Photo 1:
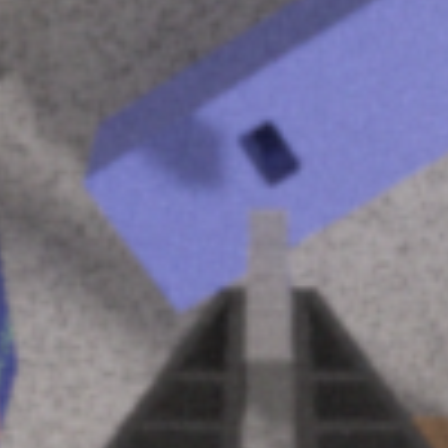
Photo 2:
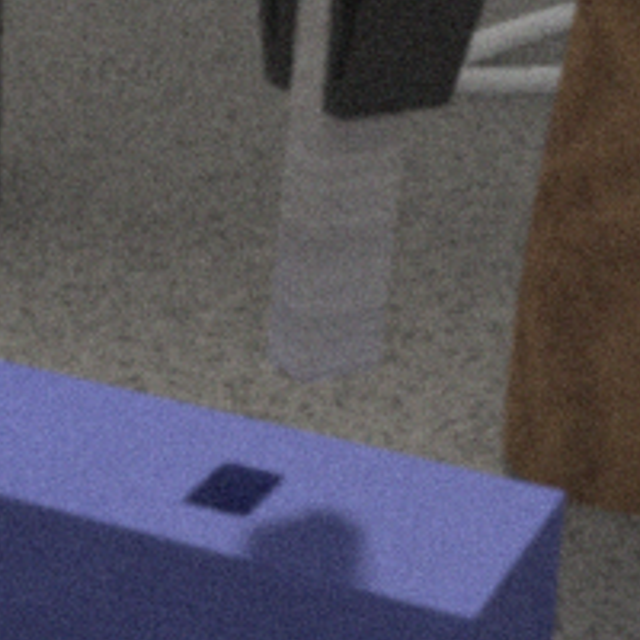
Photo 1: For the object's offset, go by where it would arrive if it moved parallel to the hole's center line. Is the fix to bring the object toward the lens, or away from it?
Toward the lens, 9.1 mm.

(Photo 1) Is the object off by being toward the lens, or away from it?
Away from the lens, 9.1 mm.

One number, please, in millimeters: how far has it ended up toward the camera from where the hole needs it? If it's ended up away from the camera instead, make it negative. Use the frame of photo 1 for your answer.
-9.1 mm

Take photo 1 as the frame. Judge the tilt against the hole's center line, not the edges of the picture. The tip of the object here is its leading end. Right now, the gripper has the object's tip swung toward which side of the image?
Right

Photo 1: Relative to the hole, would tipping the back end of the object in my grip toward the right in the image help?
Yes

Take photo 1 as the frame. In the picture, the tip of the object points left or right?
right

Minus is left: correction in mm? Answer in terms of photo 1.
2.1 mm

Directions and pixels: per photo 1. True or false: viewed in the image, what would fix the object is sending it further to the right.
True

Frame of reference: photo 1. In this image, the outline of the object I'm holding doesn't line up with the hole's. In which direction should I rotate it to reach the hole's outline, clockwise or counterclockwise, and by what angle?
Counterclockwise, 32°.
